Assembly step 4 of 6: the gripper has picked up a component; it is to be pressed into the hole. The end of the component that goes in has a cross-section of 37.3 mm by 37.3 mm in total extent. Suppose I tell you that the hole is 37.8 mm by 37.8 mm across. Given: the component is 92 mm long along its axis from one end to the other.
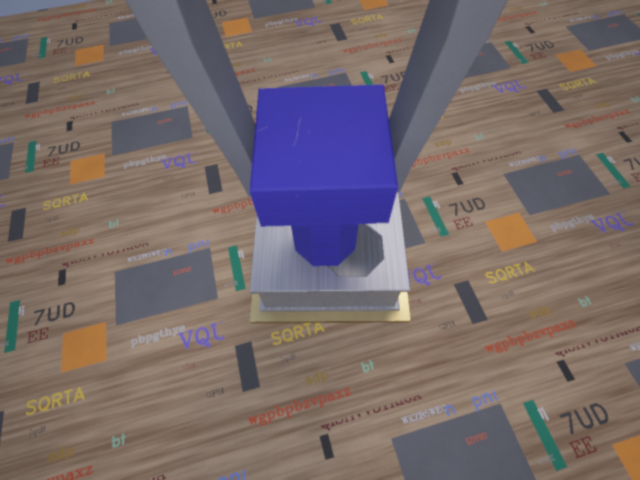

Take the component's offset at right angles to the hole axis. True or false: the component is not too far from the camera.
False
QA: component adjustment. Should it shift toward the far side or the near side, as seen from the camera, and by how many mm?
Near side, 4.8 mm
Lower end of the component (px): (325, 238)
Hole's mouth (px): (351, 247)
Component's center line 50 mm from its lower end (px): (323, 192)
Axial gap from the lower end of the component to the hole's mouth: 0.0012 m
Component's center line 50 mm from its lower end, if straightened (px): (323, 192)
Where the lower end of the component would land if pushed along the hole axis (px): (325, 239)
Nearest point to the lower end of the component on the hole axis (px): (351, 246)
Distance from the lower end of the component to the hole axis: 0.0175 m
